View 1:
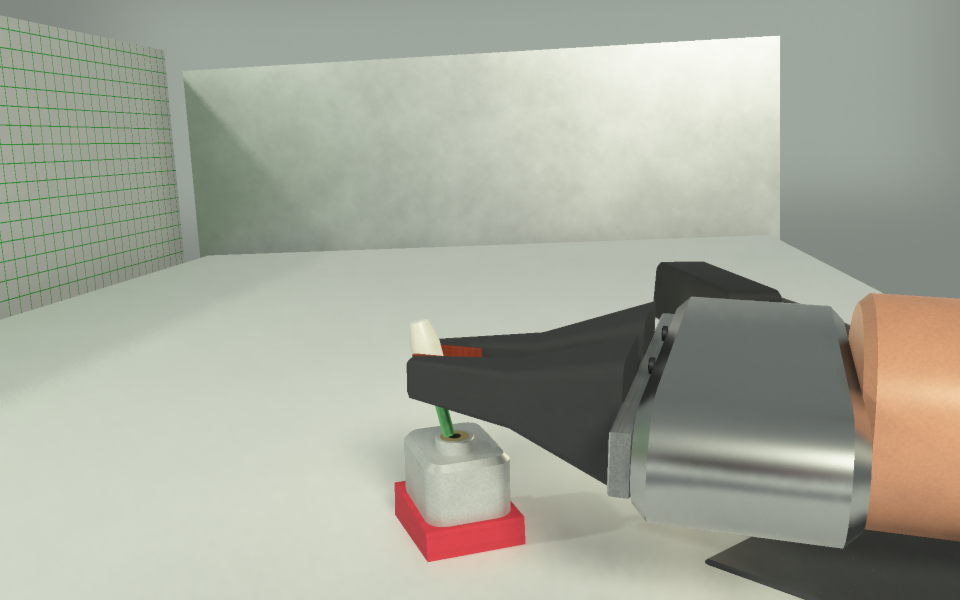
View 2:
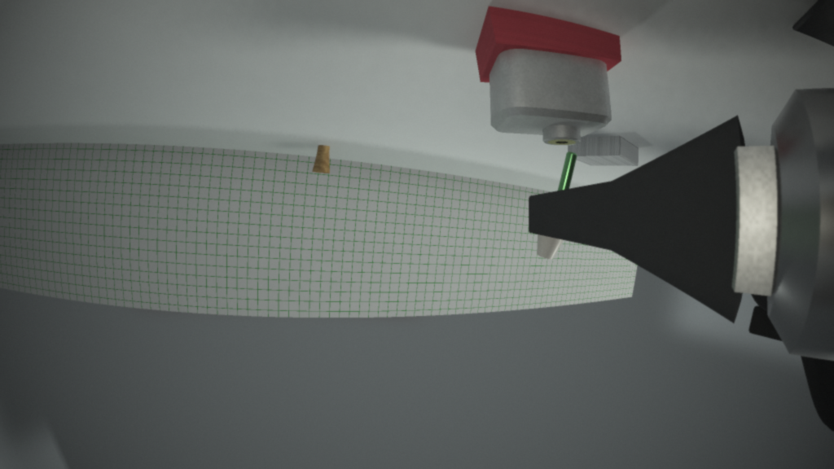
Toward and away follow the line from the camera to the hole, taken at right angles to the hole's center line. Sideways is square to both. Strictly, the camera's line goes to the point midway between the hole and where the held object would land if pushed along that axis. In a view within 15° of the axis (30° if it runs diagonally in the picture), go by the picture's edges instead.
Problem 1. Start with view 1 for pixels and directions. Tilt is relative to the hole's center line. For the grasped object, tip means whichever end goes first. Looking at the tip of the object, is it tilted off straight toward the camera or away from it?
Toward
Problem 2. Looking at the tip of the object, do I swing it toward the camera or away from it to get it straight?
Away
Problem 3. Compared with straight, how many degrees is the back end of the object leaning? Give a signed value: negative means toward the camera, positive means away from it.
+8°
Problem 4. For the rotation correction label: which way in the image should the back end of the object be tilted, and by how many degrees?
Right, 13°
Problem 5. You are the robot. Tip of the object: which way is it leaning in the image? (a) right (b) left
a
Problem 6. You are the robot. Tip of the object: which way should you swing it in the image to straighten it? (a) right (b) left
b
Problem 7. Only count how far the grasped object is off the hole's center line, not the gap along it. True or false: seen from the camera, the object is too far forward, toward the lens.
True
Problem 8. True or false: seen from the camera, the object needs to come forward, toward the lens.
False
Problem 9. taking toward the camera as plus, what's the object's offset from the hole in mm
+6.1 mm
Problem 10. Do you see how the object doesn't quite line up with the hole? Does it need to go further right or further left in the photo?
It needs to go further right.
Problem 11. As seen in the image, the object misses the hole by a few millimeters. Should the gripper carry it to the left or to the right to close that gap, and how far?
To the right, 1.7 mm
